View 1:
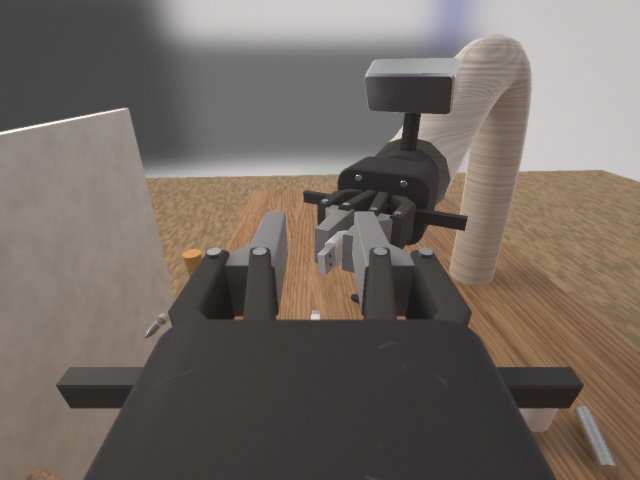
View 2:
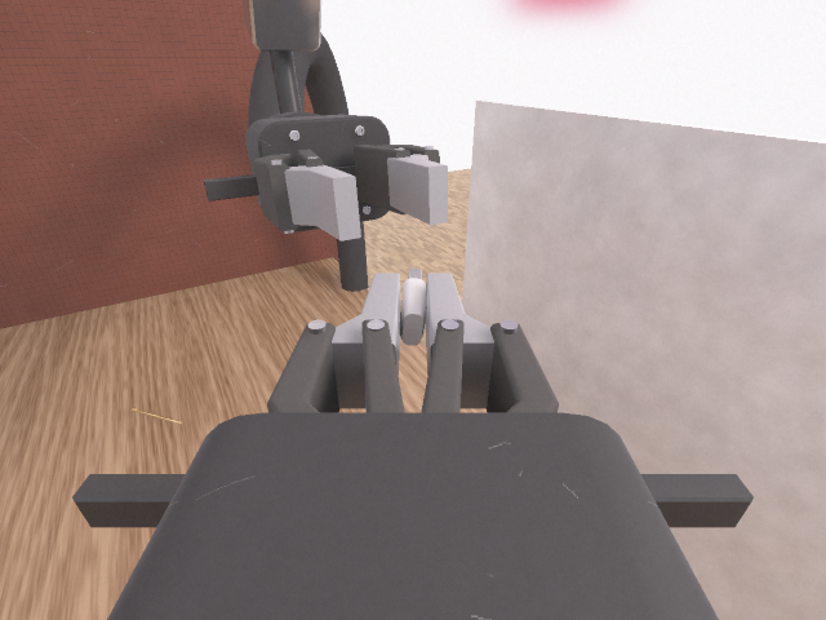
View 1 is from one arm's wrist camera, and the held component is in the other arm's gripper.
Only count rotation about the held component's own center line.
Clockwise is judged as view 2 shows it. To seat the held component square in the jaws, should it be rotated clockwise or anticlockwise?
anticlockwise

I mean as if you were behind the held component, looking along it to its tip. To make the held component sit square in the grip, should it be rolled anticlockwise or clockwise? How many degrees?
anticlockwise, 6°

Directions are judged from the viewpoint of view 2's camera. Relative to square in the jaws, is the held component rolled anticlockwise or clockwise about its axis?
clockwise

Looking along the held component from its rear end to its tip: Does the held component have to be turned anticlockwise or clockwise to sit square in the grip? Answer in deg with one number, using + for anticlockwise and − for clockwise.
6
